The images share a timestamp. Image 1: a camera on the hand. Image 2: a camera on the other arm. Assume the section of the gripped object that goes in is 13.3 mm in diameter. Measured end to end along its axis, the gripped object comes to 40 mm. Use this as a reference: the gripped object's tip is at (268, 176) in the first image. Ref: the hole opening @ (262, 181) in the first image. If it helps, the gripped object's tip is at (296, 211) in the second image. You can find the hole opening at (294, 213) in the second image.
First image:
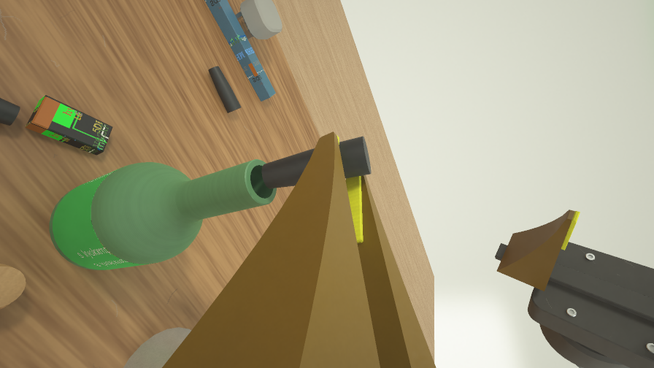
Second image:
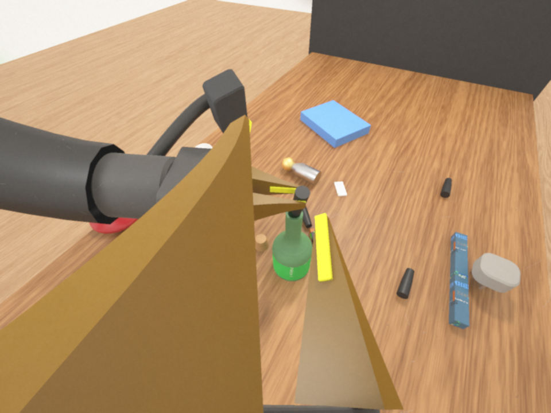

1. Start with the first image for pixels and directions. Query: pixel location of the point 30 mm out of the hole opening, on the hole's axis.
(327, 163)
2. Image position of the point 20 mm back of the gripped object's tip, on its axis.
(315, 166)
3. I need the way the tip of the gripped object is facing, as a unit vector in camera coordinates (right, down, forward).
[-0.95, 0.19, 0.24]
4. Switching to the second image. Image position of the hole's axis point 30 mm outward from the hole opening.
(295, 194)
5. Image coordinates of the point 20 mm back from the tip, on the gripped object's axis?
(299, 202)
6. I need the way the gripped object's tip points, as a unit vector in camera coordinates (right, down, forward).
[-0.07, 0.46, 0.88]
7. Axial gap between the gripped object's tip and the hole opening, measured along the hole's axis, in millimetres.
2.5 mm
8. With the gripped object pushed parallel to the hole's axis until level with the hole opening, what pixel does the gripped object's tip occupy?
(296, 213)
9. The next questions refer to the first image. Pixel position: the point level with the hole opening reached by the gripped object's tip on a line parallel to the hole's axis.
(263, 177)
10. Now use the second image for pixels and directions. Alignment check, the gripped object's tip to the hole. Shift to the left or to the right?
left
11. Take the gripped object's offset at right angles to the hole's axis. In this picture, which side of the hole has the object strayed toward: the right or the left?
It has strayed toward the right.
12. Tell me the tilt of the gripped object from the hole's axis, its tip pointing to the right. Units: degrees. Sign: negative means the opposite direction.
-6.6
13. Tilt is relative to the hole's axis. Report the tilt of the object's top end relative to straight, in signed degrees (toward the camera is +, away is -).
+11.0°
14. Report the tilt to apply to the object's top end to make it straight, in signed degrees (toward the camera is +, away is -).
-11.0°
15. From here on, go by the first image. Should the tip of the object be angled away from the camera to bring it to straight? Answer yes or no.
yes
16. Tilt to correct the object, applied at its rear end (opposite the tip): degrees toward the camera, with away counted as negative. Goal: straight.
12.4°
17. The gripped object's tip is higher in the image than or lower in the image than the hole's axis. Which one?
higher
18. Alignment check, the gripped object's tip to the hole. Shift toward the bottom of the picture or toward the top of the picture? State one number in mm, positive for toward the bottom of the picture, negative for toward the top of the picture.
1.5
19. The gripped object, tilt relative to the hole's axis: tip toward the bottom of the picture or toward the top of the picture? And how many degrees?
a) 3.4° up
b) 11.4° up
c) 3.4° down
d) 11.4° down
a
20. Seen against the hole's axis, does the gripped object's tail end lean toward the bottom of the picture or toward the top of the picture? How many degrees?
3.4° down
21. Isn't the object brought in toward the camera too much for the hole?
No
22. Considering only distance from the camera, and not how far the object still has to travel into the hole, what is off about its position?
It is too far from the camera
